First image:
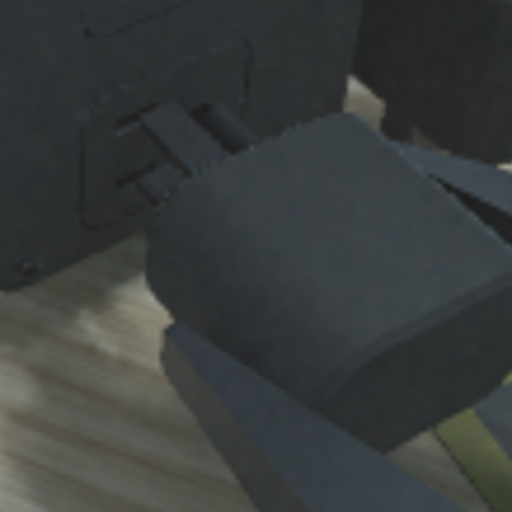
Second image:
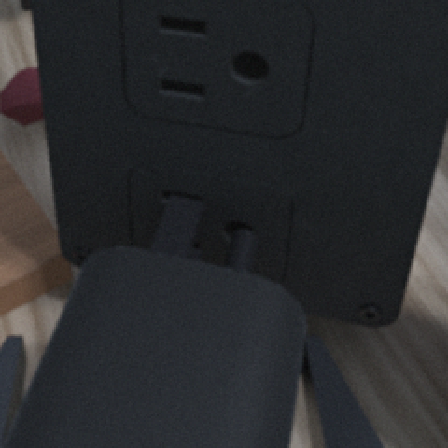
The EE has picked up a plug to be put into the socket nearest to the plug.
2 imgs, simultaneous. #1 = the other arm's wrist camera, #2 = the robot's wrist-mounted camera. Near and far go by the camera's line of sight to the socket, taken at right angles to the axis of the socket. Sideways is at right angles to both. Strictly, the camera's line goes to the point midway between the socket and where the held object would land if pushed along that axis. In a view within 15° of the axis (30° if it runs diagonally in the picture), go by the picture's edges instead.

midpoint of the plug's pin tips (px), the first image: (182, 130)
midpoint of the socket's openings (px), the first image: (165, 135)
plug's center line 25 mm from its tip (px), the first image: (286, 236)
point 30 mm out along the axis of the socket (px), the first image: (294, 265)
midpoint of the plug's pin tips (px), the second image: (213, 229)
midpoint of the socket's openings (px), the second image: (207, 227)
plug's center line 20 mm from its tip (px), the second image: (188, 320)
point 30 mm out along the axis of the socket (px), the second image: (170, 372)
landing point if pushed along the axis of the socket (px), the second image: (215, 221)
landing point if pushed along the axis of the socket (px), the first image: (174, 122)
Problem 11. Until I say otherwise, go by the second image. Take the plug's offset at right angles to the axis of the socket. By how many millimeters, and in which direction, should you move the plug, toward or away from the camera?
2 mm away from the camera
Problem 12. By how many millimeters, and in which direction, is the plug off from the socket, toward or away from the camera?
2 mm toward the camera
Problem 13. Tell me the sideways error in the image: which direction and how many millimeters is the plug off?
Right, 1 mm
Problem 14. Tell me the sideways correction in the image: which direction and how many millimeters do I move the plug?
Left, 1 mm
